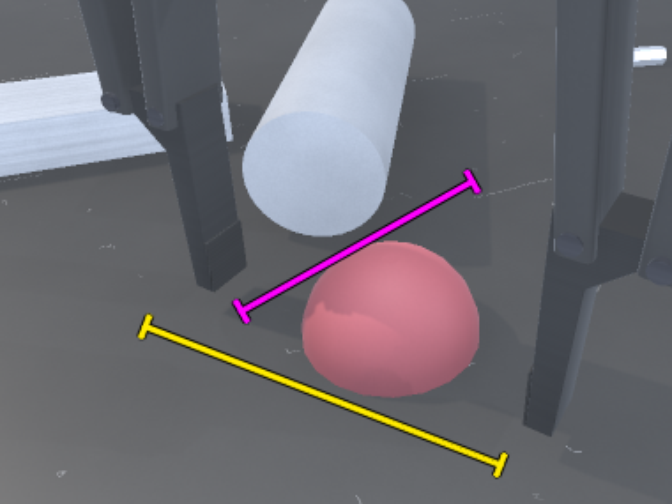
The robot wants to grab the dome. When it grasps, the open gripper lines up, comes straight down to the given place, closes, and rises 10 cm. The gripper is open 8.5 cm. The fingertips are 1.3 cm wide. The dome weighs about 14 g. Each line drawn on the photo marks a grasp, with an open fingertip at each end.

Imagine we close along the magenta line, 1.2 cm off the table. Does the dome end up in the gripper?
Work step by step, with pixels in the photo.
Open fingertips: (241, 311) and (472, 181)
Way in: clear.
The fingers overlap it by 0.5 cm from their tips.
They only catch its edge, so the first finger pushes it aside.
Answer: No
